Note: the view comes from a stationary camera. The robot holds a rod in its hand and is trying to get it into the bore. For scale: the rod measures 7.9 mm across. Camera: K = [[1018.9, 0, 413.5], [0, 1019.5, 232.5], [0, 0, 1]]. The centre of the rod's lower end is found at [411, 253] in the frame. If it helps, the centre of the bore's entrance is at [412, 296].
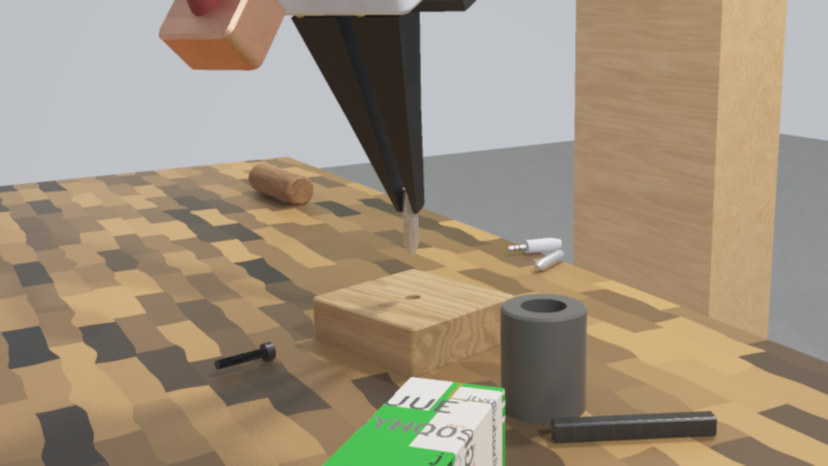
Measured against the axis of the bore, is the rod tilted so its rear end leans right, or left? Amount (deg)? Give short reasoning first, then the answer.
Tip at [411, 253]
20 mm back along its center line: [410, 216]
If it were straight, that would be at [410, 216]
The difference has a component of 0.0 px left
At about 1.91 px/mm, that's 0.0 / 1.91 = 0.0 mm
Its rear end leans asin(0.0 / 20) = 0° that way
Answer: 0°

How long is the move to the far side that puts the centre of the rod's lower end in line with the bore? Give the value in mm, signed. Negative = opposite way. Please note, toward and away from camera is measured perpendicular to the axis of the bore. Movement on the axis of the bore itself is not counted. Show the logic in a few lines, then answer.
Tip at [411, 253], bore at [412, 296]
Gap along the axis ≈ 23.9 mm
Pushed straight in, it lands at [412, 296]
Its miss has a component of 0.1 px to the far side
Scale that way ≈ 0.55 px/mm
Offset = 0.1 / 0.55 = 0.2 mm
Answer: -0.2
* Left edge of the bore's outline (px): [404, 296]
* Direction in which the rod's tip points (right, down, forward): [0.03, 0.97, 0.24]
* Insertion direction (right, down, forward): [0.03, 0.97, 0.23]
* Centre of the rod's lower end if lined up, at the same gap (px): [411, 253]
